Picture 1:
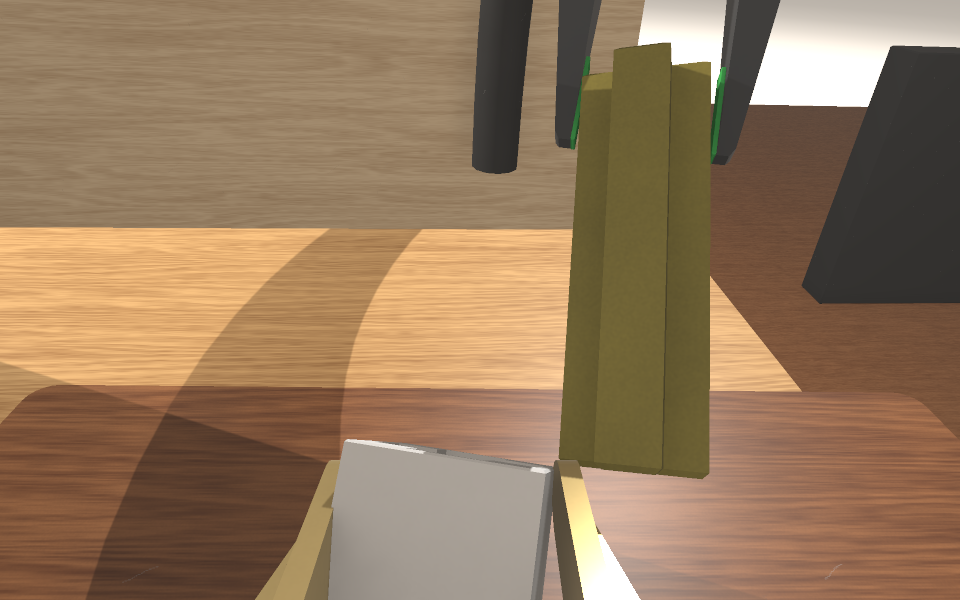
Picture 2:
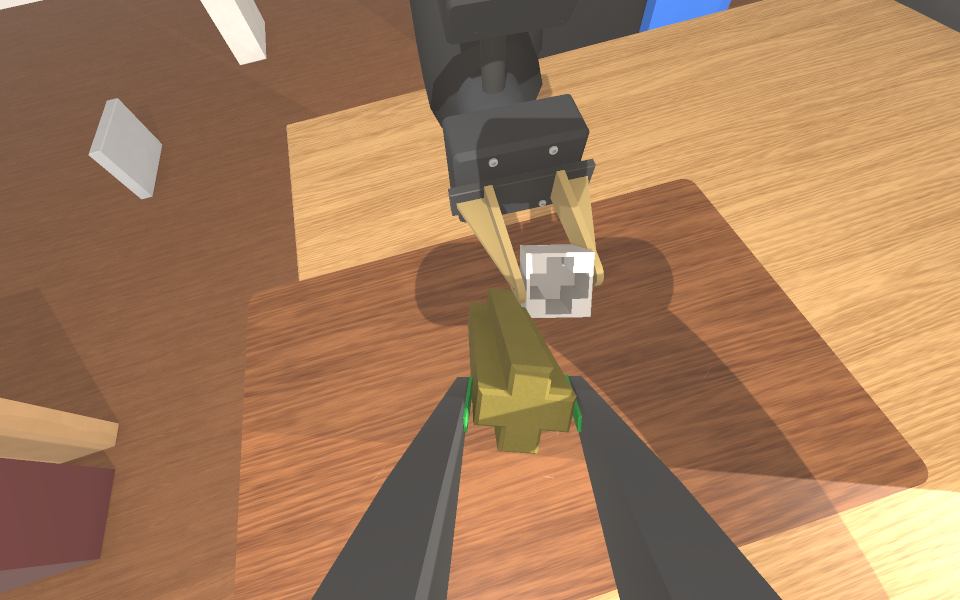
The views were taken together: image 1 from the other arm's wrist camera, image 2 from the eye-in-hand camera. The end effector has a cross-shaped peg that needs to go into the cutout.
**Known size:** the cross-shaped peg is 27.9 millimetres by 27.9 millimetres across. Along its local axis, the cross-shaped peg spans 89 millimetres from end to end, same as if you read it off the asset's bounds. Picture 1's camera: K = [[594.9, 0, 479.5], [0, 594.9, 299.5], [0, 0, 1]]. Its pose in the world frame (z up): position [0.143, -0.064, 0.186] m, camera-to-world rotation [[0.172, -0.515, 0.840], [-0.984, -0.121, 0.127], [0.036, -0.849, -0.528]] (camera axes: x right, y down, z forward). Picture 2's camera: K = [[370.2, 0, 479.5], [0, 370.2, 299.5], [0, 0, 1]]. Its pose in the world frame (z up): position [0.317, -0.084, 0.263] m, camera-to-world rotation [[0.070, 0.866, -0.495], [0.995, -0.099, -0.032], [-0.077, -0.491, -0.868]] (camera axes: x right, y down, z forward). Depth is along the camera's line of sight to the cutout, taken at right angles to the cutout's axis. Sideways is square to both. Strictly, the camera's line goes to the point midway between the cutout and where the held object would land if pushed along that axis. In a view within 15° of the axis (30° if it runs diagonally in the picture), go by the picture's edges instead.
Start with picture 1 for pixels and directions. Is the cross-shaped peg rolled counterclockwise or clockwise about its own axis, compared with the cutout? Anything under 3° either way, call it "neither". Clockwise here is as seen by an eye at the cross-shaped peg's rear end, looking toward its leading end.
Clockwise

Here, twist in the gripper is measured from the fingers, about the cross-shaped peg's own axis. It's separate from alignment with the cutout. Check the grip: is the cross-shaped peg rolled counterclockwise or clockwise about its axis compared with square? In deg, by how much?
10° clockwise

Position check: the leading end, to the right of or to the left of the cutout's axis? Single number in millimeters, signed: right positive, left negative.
33

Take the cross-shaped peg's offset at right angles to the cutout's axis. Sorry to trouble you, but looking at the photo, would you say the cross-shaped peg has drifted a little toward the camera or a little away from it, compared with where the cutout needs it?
away

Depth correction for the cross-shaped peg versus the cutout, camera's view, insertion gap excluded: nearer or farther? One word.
nearer
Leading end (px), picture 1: (633,471)
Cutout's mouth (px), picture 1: (462,454)
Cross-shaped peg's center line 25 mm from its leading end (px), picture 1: (637,347)
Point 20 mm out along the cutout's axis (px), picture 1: (478,349)
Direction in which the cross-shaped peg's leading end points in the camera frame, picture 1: [-0.10, 0.97, -0.24]
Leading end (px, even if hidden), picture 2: (496,314)
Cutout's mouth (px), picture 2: (559,286)
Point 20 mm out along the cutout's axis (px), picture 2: (568,296)
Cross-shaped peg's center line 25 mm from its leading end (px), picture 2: (501,332)
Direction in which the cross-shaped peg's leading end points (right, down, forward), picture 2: [-0.05, -0.27, 0.96]
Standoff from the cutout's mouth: 1 mm
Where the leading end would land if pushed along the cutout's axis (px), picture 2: (496,314)
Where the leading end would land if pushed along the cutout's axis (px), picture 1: (632,479)
